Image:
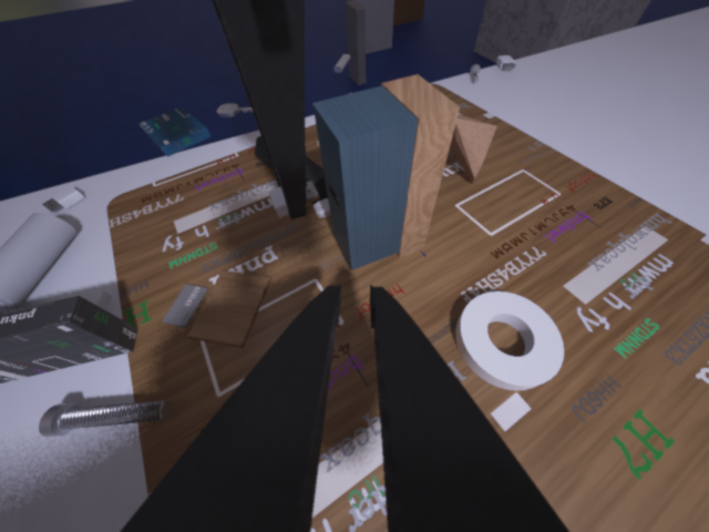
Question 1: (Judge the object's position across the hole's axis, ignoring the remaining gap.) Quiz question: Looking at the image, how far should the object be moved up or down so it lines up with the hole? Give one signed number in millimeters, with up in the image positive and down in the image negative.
-7 mm
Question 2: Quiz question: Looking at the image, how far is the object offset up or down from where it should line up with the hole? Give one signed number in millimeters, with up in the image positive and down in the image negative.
+7 mm
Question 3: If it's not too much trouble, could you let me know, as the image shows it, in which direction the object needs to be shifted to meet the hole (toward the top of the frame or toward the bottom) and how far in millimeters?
Toward the bottom of the frame, 7 mm
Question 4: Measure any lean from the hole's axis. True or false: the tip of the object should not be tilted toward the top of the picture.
True
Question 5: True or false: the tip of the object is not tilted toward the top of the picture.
False
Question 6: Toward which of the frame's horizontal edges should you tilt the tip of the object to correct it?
Toward the bottom edge
